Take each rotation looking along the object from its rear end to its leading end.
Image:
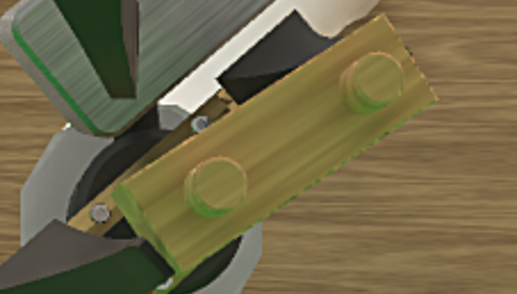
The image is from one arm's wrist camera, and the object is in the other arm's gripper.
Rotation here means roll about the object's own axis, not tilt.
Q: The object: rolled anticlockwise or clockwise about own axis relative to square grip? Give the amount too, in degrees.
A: 8° anticlockwise
